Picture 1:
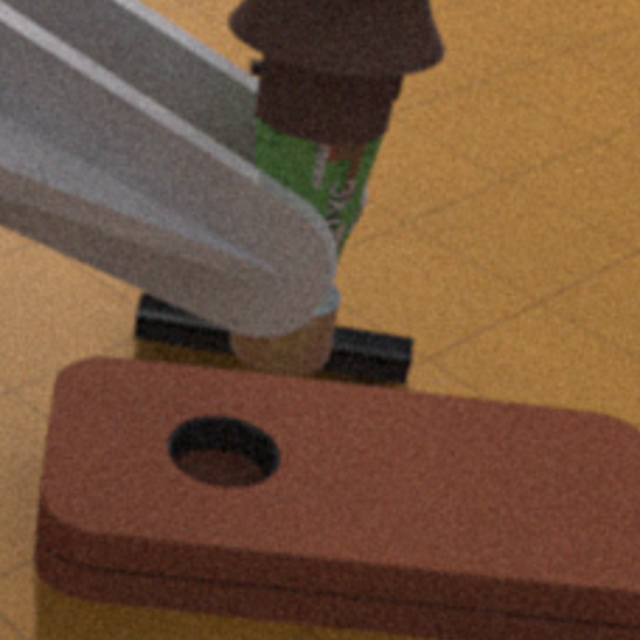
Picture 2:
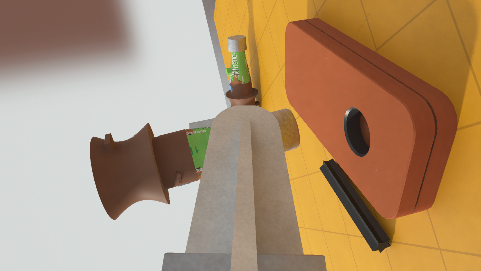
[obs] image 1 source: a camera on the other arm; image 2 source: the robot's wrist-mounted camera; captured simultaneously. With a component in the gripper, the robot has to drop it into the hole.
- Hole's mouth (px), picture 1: [223, 450]
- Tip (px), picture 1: [278, 350]
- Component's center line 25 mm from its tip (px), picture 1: [305, 206]
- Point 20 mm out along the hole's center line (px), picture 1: [241, 354]
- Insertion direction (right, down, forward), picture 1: [-0.10, 0.77, 0.63]
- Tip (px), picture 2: [291, 128]
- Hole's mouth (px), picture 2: [356, 132]
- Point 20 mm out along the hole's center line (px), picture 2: [308, 142]
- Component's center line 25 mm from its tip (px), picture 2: [228, 144]
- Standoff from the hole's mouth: 24.6 mm
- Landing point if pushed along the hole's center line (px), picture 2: [350, 115]
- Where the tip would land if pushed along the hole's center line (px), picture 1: [254, 470]
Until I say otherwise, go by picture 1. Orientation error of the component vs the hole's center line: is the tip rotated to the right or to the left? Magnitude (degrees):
1° right
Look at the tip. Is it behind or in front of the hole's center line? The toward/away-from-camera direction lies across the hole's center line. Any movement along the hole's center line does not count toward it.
In front
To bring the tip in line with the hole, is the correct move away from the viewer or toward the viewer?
Away
